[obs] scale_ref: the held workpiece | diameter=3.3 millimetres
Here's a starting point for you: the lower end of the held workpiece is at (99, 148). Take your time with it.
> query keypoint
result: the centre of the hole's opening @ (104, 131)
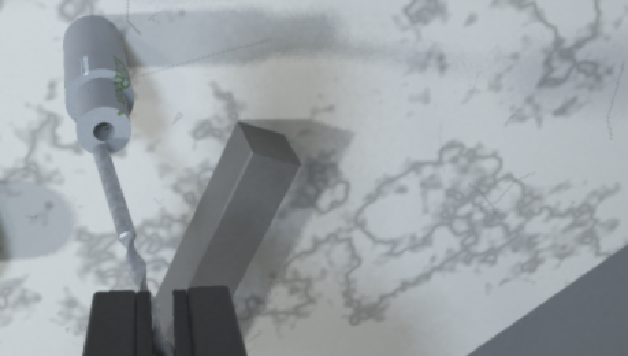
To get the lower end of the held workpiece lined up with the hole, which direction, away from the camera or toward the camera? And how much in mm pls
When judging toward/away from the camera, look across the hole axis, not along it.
Toward, 2.9 mm

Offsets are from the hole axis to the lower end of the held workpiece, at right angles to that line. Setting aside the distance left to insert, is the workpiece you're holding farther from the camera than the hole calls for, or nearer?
Farther

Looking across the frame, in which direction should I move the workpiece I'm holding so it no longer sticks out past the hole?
To the right.

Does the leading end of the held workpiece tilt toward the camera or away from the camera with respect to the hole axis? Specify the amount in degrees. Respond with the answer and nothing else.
Toward, 14°

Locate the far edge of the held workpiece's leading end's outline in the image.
(100, 154)

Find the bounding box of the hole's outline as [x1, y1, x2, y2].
[93, 121, 114, 141]

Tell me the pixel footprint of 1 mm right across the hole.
4.9

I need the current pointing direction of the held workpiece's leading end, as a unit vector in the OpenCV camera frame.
[-0.28, -0.60, 0.75]

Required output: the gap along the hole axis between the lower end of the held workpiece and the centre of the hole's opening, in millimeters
1.6 mm

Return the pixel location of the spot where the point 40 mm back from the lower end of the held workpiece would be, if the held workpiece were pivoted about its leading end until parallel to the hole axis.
(114, 278)

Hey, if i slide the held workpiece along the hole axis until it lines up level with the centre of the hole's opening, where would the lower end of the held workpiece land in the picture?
(99, 144)
